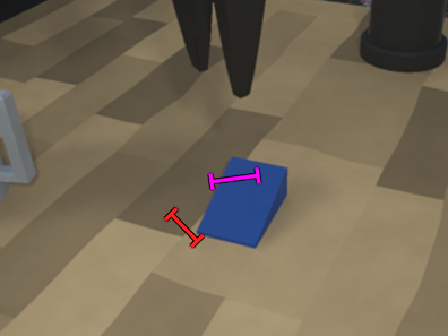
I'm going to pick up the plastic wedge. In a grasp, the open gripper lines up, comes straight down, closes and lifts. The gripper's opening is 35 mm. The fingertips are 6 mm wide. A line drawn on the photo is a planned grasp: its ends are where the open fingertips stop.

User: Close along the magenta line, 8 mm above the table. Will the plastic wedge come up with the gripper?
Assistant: No
